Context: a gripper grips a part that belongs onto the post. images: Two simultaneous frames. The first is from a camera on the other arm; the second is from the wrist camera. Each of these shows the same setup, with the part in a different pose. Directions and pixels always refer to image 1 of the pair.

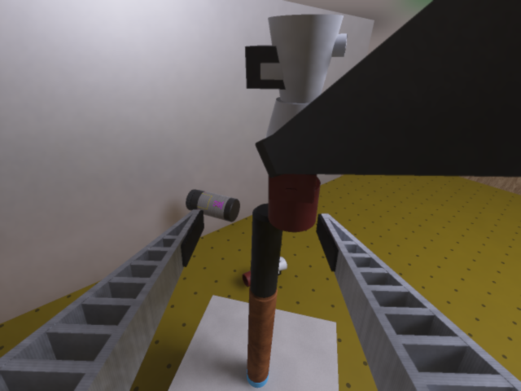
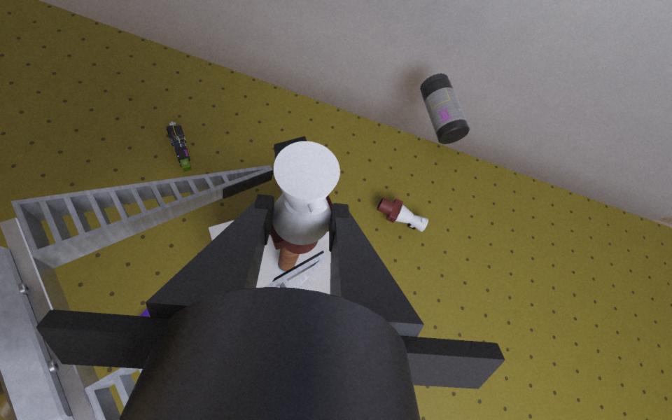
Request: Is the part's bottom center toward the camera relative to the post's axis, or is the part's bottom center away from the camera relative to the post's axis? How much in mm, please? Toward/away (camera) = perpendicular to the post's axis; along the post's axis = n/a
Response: toward, 6.1 mm
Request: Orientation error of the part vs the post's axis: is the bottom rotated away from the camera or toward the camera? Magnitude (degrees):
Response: away, 2°
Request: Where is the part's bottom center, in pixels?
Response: (291, 217)
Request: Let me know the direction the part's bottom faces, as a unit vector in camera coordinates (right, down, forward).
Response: [0.01, 0.85, 0.52]

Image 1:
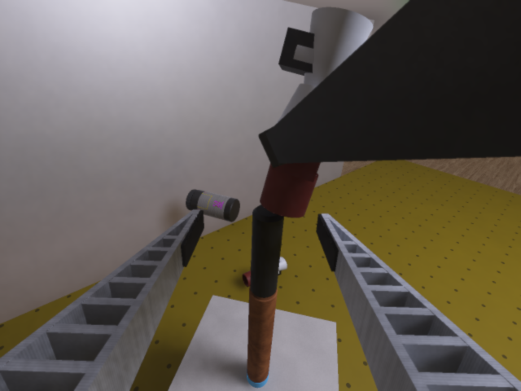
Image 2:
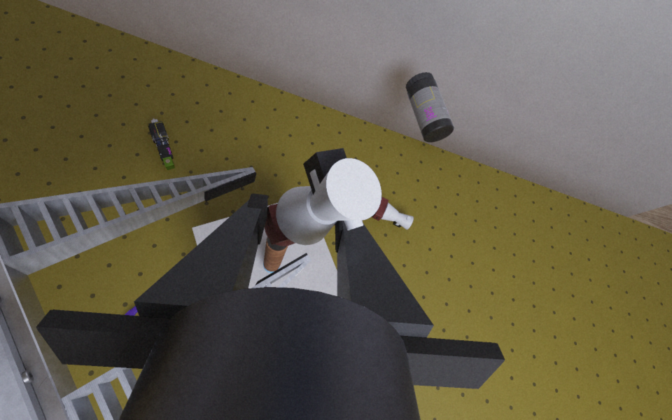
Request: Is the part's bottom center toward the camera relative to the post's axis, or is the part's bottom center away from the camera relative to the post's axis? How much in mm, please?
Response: toward, 4.1 mm
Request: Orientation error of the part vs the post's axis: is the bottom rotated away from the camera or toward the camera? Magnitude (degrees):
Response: toward, 11°
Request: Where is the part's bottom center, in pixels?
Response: (282, 207)
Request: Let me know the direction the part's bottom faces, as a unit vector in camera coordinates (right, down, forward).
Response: [-0.26, 0.91, 0.33]

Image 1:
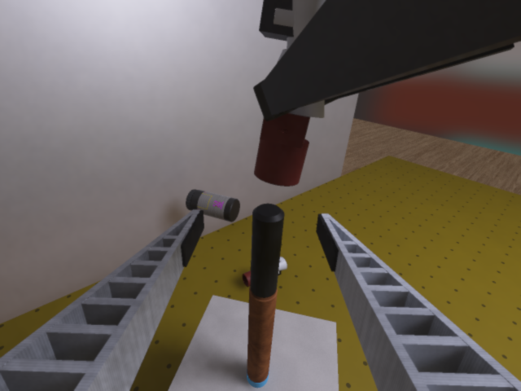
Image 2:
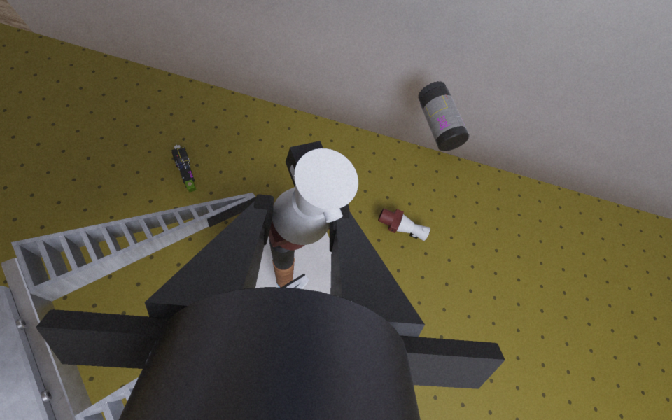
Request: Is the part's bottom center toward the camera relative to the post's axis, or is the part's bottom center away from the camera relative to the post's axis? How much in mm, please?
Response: away, 4.9 mm
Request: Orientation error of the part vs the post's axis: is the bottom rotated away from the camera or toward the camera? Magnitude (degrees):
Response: toward, 6°
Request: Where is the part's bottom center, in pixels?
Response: (276, 177)
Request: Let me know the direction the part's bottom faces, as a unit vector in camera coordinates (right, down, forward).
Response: [-0.18, 0.90, 0.40]
